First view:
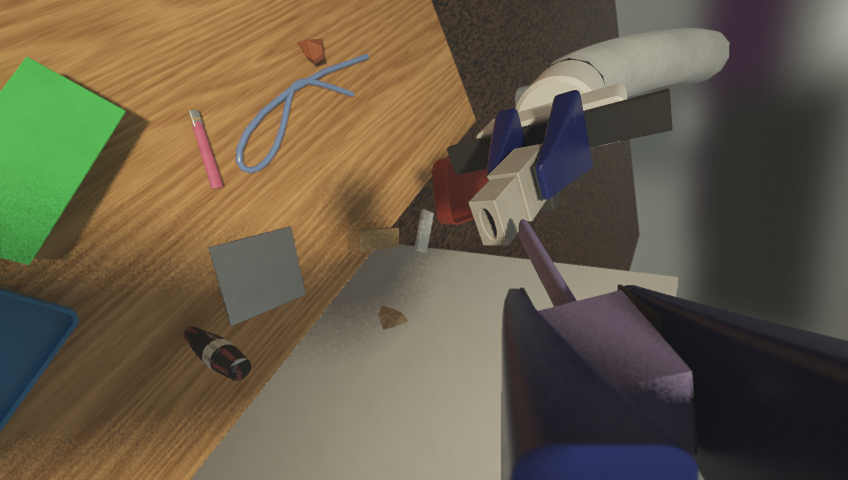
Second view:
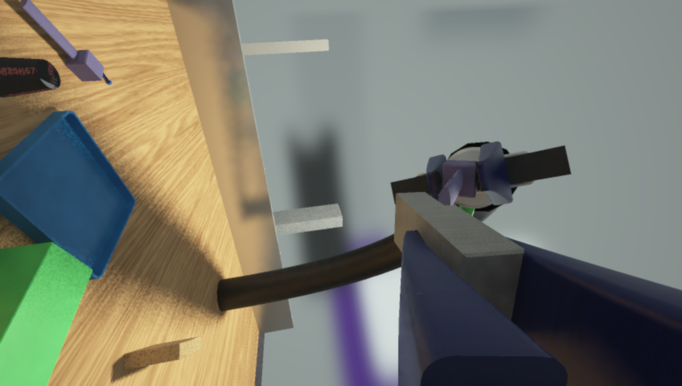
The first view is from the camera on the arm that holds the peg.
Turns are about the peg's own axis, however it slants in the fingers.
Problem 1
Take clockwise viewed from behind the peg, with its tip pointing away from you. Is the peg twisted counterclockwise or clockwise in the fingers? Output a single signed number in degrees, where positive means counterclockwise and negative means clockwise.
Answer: 15.9
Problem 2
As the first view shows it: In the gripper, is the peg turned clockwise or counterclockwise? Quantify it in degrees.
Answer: 15.9° counterclockwise
